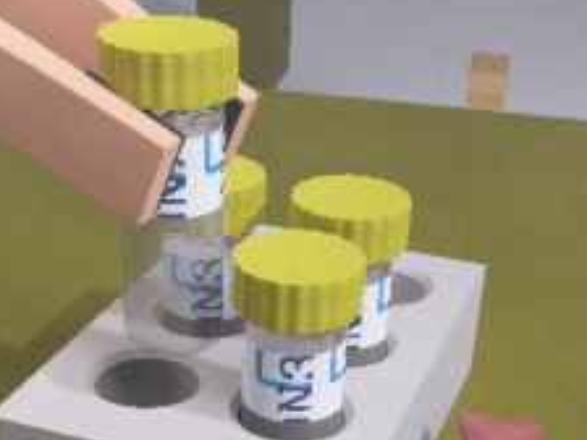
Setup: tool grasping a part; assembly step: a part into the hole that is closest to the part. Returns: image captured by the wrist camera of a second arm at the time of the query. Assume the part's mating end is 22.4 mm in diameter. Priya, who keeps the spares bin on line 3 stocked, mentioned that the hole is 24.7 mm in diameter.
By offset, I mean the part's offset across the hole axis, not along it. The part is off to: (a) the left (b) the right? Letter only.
b
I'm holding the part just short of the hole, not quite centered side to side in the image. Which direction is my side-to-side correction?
Leftward.
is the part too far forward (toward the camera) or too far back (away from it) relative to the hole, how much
too far back, 2.0 mm
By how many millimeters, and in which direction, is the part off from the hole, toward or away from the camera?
2.0 mm away from the camera
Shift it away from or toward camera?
Toward
